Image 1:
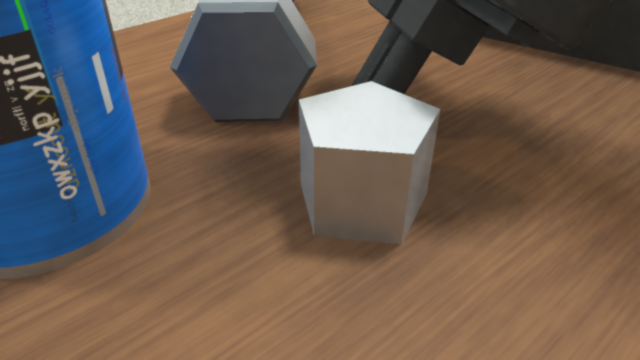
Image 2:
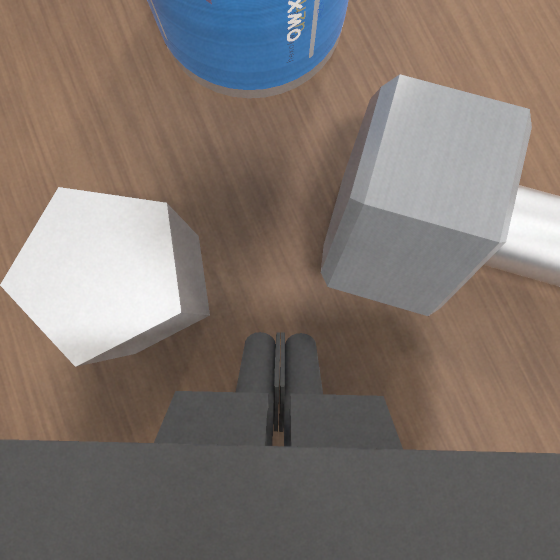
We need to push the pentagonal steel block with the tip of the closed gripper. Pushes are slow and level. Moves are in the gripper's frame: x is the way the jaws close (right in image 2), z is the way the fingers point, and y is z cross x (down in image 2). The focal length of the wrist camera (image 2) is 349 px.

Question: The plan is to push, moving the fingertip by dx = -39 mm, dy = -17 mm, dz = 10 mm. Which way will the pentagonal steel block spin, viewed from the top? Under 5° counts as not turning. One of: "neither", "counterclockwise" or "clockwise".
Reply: neither
